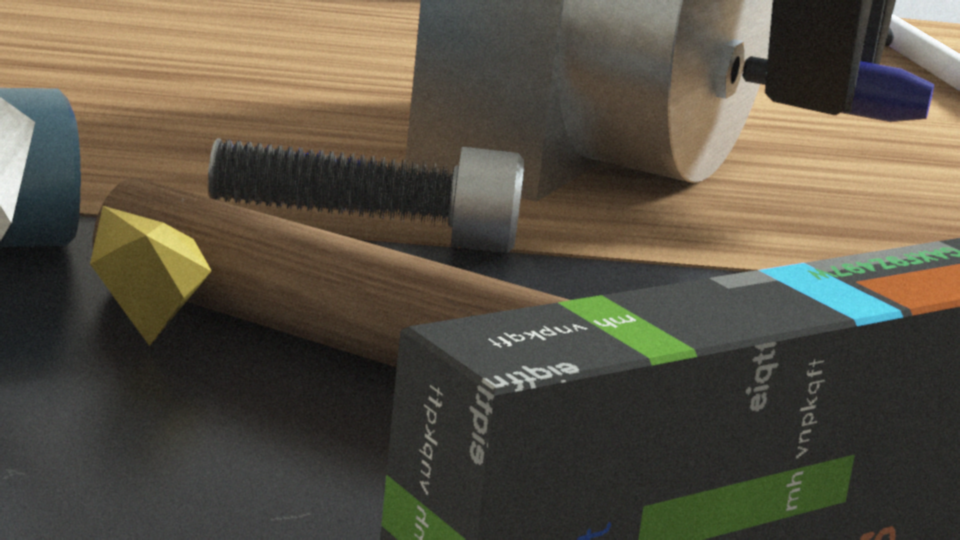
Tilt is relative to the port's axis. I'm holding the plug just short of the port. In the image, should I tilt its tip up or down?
Up
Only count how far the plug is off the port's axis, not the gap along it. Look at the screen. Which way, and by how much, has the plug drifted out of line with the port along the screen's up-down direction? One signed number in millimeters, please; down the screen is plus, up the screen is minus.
-0.8 mm
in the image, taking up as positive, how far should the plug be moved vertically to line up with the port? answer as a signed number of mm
-0.8 mm
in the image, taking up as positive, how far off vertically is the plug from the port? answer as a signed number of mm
+0.8 mm
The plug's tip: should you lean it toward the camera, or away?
away
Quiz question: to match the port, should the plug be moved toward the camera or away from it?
Toward it
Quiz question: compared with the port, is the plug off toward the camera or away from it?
Away from it
